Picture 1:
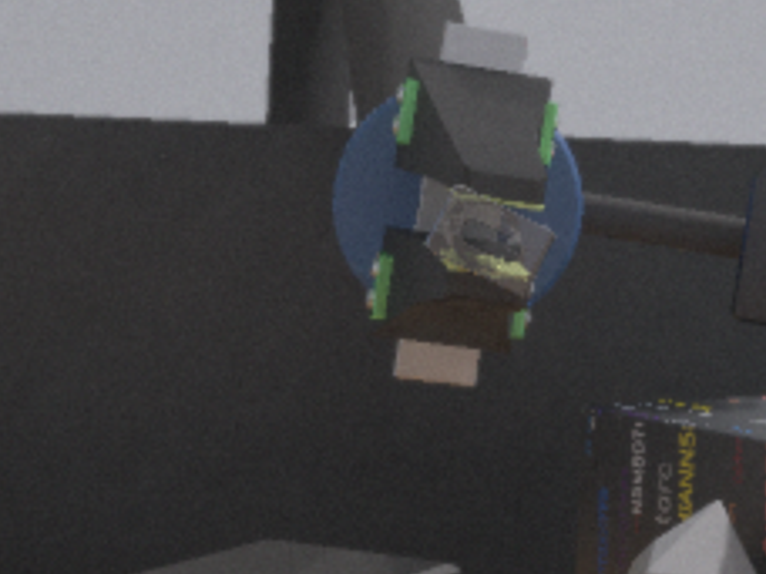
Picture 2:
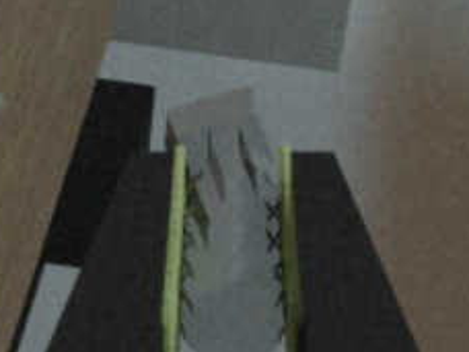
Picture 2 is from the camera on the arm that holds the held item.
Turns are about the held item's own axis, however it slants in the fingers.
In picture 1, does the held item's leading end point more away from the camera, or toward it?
Toward

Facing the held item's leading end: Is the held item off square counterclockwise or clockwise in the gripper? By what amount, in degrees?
18.2° clockwise

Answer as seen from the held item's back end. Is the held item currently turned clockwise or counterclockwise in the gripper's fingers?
Counterclockwise
